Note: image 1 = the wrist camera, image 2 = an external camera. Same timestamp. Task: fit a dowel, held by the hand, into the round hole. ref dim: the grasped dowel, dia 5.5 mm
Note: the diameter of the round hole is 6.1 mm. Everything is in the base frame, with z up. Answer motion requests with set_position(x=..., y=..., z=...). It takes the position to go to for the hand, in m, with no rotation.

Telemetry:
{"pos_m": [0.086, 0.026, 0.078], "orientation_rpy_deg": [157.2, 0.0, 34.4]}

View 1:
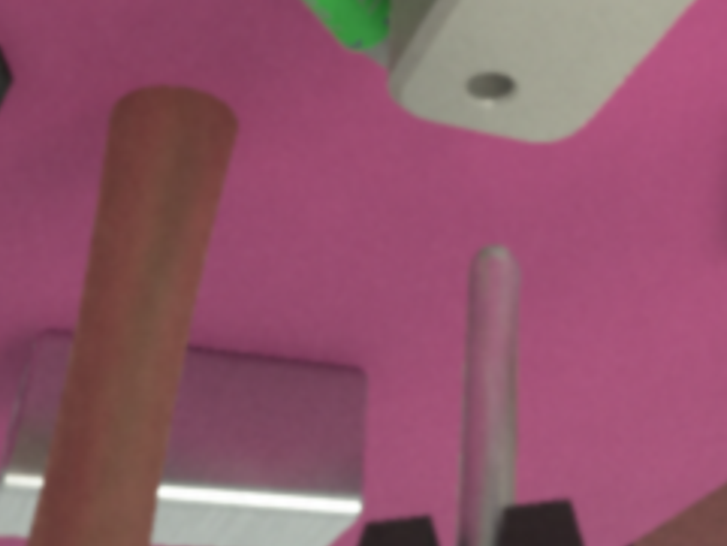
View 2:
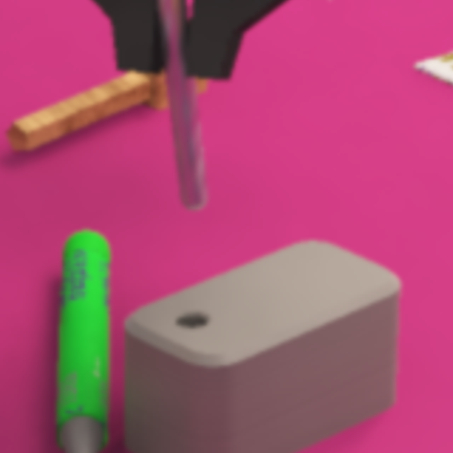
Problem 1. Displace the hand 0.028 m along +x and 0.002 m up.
set_position(x=0.114, y=0.026, z=0.080)
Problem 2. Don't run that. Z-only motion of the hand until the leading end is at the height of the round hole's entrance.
set_position(x=0.086, y=0.026, z=0.056)
